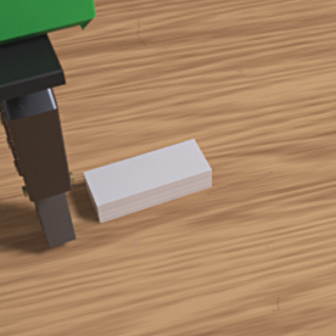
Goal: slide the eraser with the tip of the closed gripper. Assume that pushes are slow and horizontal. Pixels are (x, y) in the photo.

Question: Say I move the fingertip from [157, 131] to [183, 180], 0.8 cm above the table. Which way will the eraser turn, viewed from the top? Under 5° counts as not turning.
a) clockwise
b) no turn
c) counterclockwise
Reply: a
